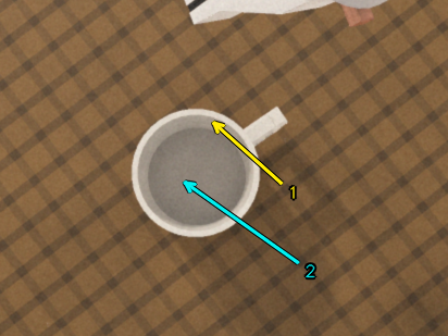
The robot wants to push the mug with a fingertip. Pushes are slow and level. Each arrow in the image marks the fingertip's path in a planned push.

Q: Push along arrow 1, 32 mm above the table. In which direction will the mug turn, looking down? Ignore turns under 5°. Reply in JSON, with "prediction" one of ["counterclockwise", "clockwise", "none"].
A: {"prediction": "counterclockwise"}
